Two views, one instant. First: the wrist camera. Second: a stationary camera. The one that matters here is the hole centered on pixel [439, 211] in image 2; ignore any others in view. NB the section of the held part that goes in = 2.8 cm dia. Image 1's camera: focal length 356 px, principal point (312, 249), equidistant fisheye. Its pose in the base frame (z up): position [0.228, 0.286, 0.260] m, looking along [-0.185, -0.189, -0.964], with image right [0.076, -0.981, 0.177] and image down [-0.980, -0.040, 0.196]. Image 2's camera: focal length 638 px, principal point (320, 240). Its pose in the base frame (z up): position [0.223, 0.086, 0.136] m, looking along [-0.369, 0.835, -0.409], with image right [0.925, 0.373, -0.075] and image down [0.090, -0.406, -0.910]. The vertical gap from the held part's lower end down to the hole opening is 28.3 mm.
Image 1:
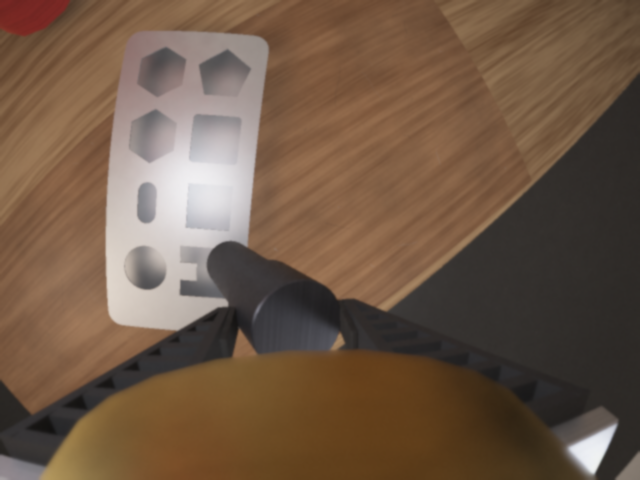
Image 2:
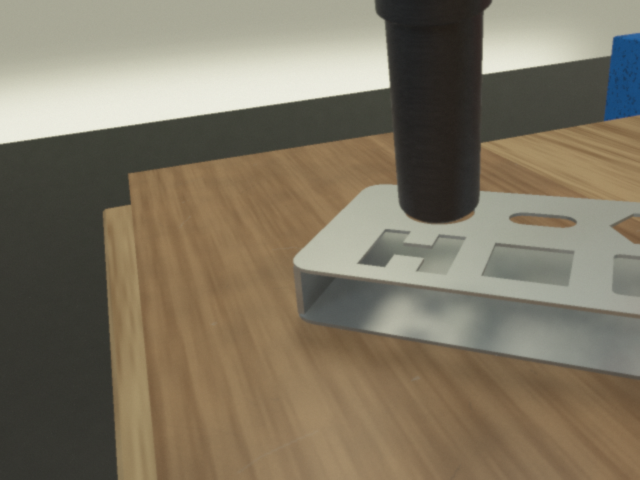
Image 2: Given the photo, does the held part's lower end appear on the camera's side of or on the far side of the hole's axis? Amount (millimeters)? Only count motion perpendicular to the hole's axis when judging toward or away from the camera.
camera's side, 62 mm

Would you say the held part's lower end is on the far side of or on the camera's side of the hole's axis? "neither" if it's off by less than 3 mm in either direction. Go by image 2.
camera's side

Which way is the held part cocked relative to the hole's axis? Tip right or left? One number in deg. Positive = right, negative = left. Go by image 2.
+1

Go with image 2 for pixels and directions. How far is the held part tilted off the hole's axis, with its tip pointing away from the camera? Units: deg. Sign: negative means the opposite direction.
+15

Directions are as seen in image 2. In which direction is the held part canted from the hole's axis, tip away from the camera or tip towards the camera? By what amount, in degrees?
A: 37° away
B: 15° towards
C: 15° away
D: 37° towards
C

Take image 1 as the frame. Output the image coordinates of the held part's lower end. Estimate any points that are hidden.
(229, 263)

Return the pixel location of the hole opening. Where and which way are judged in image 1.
(145, 268)

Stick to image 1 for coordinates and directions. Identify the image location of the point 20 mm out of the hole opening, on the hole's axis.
(136, 275)

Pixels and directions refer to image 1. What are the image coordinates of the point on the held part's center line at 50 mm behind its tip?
(252, 285)

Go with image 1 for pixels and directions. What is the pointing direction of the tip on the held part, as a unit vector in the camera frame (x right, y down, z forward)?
[-0.43, -0.17, 0.89]

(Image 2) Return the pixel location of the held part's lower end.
(438, 202)

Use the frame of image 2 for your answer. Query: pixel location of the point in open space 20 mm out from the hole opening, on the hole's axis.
(439, 169)

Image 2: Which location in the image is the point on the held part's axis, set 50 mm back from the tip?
(434, 69)

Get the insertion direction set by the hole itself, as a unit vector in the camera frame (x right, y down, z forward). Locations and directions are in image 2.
[0.07, 0.91, 0.41]

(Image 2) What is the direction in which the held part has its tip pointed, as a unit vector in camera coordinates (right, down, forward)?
[0.14, 0.77, 0.63]

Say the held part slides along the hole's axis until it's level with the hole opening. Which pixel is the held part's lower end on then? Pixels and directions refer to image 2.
(438, 273)

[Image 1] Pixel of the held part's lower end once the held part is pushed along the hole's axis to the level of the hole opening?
(231, 253)

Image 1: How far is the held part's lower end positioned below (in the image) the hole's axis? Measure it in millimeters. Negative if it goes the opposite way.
-8

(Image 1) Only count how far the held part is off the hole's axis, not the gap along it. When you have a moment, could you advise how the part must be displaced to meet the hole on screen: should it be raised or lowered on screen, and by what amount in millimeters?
Lowered, 8 mm
